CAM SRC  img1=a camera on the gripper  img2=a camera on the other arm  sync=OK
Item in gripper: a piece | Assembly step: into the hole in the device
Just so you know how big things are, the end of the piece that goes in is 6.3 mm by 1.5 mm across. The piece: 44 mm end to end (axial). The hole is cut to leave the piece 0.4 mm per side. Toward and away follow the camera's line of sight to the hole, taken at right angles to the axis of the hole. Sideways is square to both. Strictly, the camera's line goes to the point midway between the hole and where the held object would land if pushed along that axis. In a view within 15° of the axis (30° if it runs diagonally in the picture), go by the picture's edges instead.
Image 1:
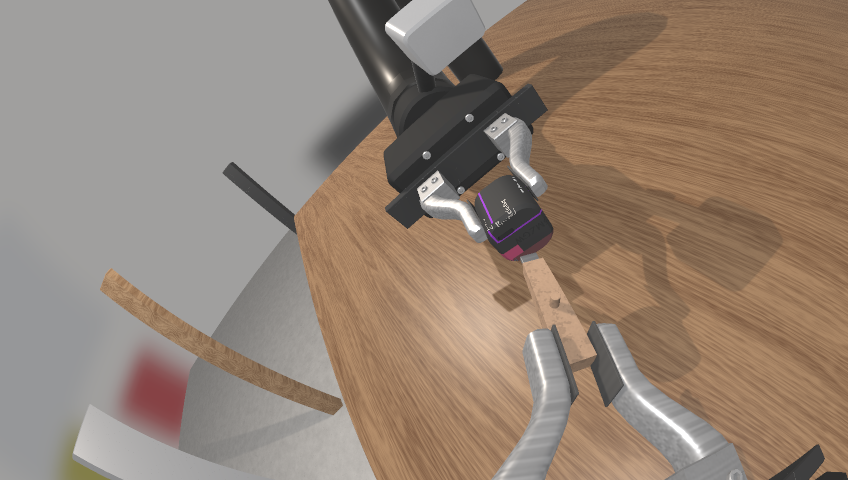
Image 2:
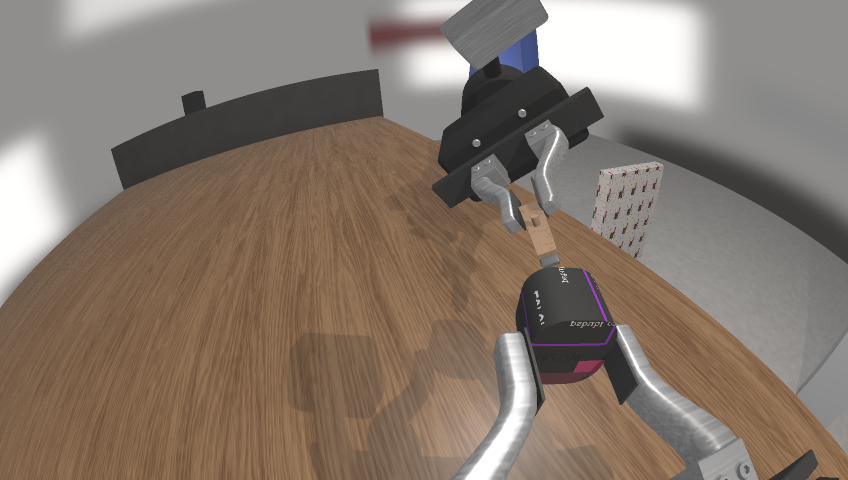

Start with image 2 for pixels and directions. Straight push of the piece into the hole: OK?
Not yet. Turn the piece 27° counterclockwise, as seen from its tail end. Shift the piece 4.1 mm right. Then slide it straight in.
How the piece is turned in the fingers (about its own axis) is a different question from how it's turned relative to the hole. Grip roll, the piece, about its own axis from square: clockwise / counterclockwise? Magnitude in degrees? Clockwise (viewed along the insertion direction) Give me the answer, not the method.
12° counterclockwise
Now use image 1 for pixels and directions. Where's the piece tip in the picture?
(528, 255)
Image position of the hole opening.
(506, 234)
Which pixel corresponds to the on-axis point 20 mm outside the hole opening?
(523, 271)
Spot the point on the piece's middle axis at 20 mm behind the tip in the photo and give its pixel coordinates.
(548, 299)
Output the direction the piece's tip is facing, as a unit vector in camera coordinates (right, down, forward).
[-0.09, -0.63, 0.77]
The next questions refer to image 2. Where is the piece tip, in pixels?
(551, 265)
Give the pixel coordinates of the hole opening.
(572, 285)
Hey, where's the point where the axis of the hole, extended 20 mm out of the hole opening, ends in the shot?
(558, 250)
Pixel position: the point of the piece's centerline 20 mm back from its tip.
(541, 236)
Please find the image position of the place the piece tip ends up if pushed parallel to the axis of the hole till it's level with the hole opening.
(560, 290)
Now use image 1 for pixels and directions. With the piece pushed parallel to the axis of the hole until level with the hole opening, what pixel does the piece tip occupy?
(516, 232)
